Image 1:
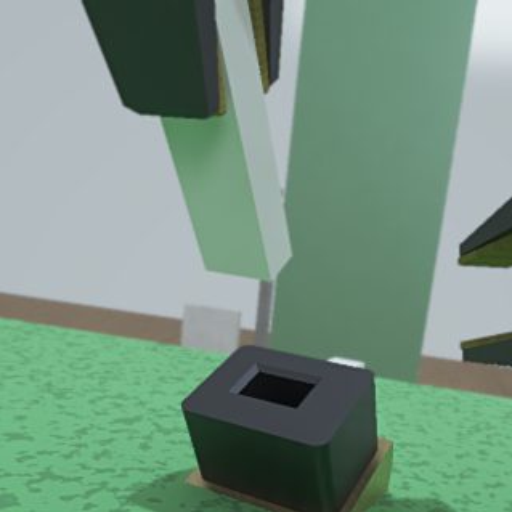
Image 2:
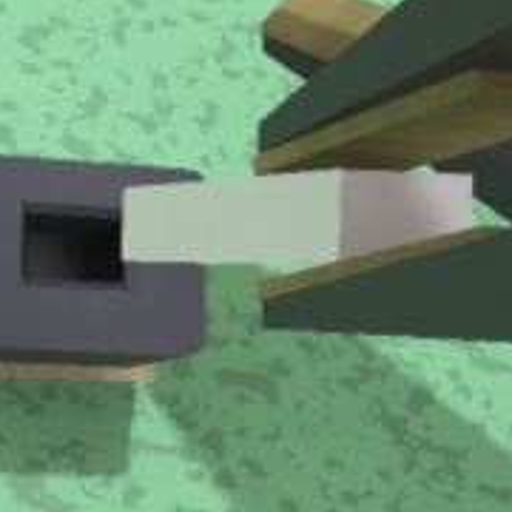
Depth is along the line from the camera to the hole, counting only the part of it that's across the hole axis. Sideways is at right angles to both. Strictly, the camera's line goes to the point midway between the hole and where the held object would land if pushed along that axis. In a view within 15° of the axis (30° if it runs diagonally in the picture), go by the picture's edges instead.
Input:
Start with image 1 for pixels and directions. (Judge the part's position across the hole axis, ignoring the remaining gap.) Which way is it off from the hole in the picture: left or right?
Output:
Left
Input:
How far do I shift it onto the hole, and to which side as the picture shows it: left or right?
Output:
1.3 mm to the right
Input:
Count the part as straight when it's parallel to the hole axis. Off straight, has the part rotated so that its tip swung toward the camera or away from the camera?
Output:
Away from the camera
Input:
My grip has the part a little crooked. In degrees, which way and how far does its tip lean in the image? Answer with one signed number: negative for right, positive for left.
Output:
-3°
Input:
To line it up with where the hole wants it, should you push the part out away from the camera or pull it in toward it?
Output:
Push out
